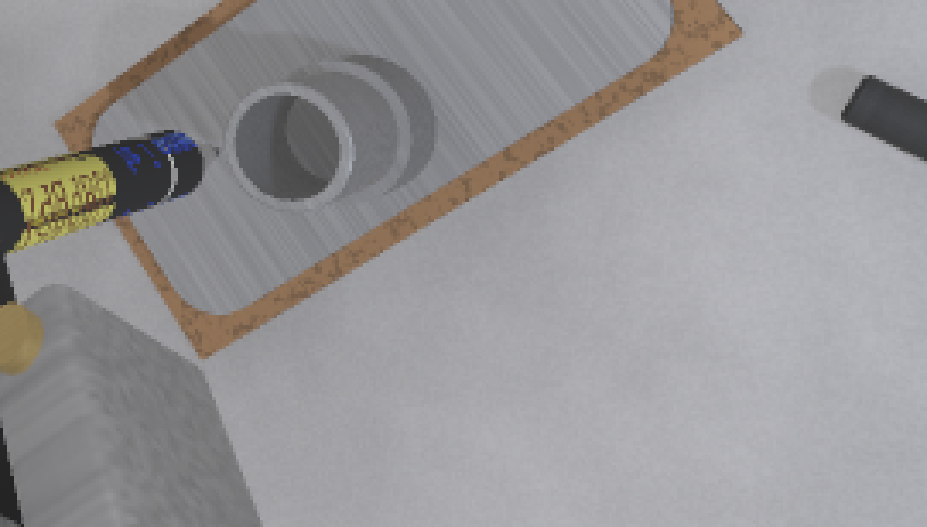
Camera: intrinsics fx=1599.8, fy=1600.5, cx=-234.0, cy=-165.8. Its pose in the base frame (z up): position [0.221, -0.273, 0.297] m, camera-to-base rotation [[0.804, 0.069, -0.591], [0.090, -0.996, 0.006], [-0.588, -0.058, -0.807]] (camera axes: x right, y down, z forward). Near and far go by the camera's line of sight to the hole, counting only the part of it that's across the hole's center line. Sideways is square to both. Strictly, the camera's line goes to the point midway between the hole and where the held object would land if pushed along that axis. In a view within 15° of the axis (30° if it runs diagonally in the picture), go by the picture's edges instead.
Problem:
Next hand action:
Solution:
It's lined up and straight, so guide it straight in.

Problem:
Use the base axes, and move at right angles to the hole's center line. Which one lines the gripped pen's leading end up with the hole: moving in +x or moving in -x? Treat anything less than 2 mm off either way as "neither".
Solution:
neither

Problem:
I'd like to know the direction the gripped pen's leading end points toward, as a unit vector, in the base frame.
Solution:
[0.00, 0.00, -1.00]

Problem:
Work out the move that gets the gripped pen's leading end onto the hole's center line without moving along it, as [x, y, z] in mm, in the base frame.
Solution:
[-0.8, -2.9, 0.0]

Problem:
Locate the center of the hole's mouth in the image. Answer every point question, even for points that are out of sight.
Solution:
[286, 147]

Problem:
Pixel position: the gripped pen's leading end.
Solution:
[217, 150]

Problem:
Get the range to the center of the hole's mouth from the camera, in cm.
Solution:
26.4 cm

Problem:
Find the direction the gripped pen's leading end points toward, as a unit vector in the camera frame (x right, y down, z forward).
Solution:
[0.59, 0.06, 0.81]

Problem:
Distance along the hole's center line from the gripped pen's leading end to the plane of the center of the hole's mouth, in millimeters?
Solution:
32.4 mm

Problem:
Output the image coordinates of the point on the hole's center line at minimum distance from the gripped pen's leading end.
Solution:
[210, 170]

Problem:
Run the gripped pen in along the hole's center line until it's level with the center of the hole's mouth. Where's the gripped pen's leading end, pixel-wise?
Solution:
[293, 129]
